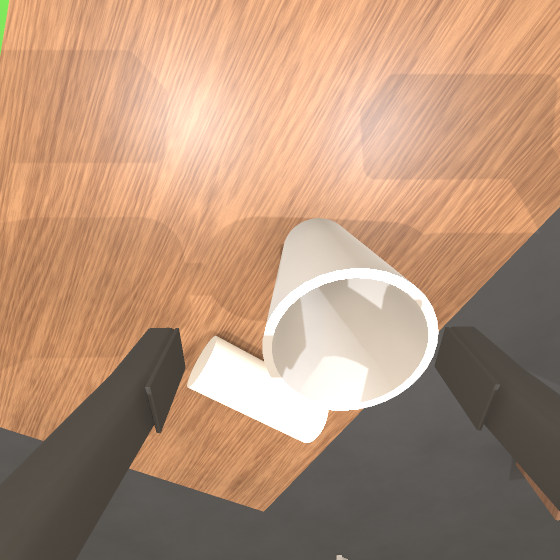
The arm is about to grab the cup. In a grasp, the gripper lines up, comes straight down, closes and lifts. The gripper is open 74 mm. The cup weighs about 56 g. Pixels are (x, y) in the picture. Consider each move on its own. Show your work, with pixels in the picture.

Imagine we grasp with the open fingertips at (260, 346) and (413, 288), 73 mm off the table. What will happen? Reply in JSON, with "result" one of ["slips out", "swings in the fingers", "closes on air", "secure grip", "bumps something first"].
Way in: clear.
The fingers overlap it by 28 mm from their tips.
Width at the pads: 62 mm
Once gripped, the pads press on it about 5° from head-on.
Weight: about 56 g
Center of mass: (328, 285), 5 mm horizontally from the middle of where it's gripped
The pads can hold that.
Answer: {"result": "secure grip"}

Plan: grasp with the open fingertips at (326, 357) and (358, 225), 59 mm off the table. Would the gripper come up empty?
Way in: clear.
The fingers overlap it by 42 mm from their tips.
Width at the pads: 59 mm
Once gripped, the pads press on it about 5° from head-on.
Weight: about 56 g
Center of mass: (328, 285), 5 mm horizontally from the middle of where it's gripped
The pads can hold that.
Answer: No
